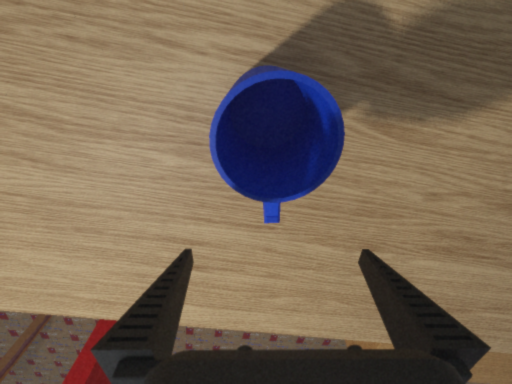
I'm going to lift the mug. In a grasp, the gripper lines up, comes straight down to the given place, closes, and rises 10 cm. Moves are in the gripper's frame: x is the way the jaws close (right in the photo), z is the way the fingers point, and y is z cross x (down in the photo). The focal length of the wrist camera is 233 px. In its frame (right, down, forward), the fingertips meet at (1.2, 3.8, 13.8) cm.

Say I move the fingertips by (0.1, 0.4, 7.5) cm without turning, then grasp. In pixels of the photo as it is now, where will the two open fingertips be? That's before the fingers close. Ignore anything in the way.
(213, 195) and (325, 196)

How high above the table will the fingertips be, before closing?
5.9 cm

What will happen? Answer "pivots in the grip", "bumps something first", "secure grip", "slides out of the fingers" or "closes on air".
secure grip

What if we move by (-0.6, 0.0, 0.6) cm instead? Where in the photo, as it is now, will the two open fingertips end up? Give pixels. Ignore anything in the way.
(185, 247) and (346, 248)

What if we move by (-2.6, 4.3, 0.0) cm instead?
(161, 302) and (307, 301)

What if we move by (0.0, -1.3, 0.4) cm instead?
(191, 234) and (362, 234)

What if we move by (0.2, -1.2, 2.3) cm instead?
(202, 216) and (354, 217)

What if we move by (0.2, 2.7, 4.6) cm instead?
(211, 238) and (332, 238)

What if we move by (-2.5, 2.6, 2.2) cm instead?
(169, 259) and (305, 259)

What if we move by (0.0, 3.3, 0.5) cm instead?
(200, 285) and (345, 285)
